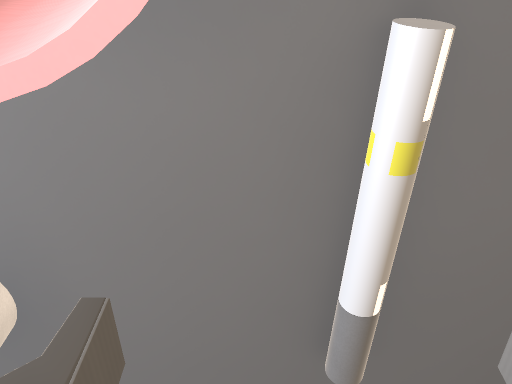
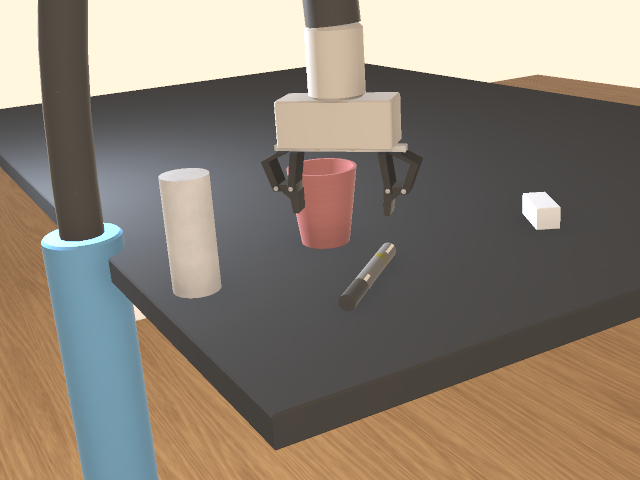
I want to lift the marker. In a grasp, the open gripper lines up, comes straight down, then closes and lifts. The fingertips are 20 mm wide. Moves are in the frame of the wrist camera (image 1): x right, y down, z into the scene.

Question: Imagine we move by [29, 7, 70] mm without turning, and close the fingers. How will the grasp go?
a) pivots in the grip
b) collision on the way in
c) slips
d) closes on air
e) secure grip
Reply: e

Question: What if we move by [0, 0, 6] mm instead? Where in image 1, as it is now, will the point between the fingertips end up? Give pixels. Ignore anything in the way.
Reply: [308, 325]

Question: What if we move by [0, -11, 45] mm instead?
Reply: [293, 252]
